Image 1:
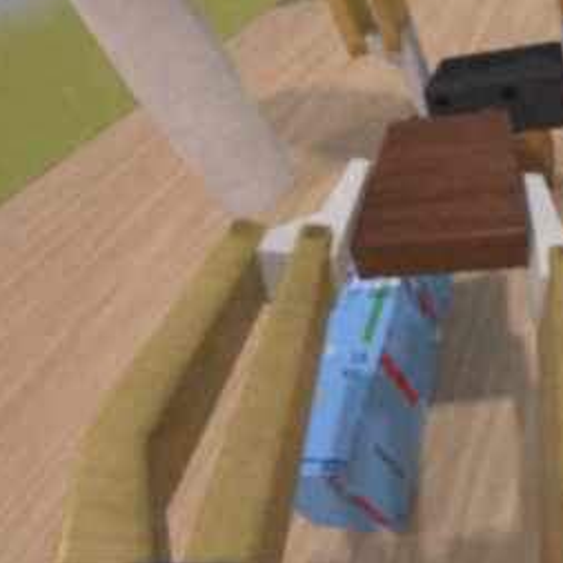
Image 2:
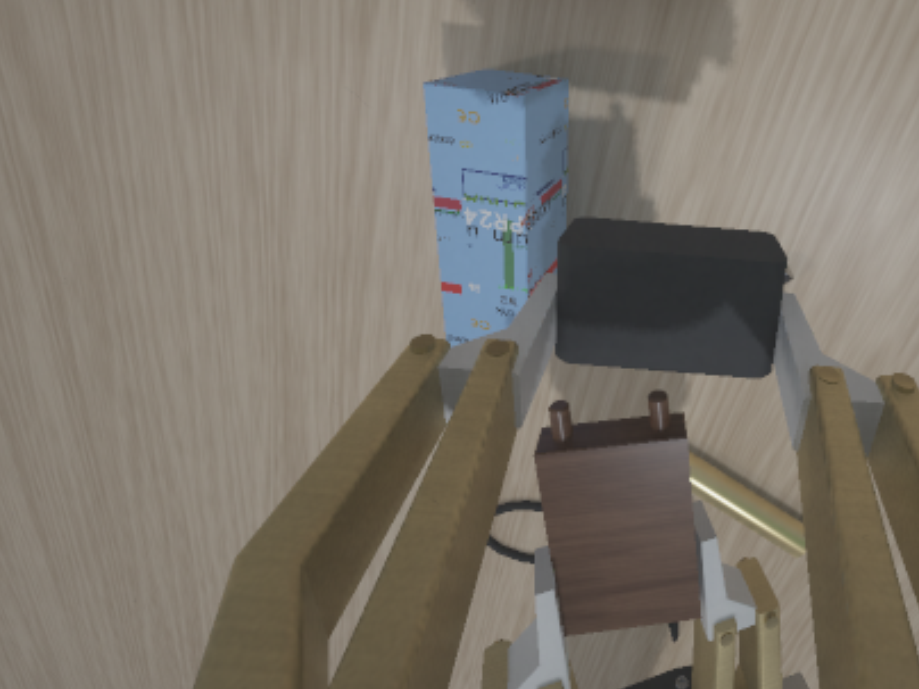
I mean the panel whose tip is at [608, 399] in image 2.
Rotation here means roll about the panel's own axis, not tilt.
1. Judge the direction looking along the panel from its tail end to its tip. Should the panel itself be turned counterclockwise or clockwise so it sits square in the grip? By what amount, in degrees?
Clockwise, 12°
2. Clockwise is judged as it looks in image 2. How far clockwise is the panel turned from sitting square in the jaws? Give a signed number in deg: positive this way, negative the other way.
12
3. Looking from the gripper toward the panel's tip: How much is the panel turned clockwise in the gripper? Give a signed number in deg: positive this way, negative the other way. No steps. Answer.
-12
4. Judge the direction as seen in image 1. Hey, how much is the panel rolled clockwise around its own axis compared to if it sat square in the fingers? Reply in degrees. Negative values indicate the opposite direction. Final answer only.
-12
